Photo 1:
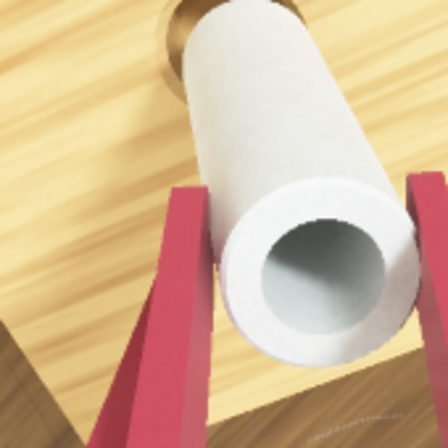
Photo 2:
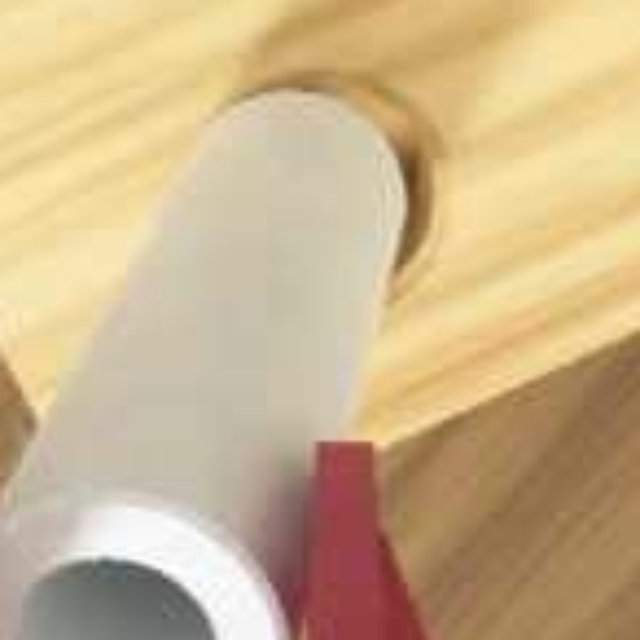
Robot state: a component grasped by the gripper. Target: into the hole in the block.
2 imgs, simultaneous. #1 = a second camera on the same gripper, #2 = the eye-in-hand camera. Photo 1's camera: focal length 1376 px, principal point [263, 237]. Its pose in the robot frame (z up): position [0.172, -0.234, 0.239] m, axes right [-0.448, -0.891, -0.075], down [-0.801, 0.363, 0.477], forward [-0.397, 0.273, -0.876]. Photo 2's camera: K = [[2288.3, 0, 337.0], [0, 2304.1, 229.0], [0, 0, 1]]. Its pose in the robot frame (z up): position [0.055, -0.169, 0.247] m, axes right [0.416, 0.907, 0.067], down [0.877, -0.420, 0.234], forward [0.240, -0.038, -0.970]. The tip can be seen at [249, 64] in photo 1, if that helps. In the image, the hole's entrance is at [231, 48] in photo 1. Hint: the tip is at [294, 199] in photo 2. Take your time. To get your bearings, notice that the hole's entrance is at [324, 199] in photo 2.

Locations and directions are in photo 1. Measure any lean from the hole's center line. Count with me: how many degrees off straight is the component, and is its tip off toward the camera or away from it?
9 degrees, away from the camera.

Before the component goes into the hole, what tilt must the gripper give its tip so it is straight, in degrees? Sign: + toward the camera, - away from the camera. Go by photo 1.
+9°

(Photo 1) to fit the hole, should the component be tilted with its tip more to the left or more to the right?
right

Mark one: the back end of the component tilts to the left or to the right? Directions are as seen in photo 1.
right

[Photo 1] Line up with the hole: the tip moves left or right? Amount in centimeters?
left, 0.4 cm

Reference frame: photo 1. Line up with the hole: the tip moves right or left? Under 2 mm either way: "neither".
left
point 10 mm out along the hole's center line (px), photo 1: [226, 70]
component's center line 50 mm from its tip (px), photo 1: [283, 161]
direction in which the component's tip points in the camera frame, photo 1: [-0.10, -0.37, 0.92]
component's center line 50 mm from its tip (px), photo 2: [213, 404]
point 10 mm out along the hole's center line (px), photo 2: [330, 221]
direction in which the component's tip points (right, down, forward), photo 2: [0.11, -0.34, 0.94]
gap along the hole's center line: 0.5 cm
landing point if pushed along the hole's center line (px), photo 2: [291, 188]
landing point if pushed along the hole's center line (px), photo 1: [251, 54]
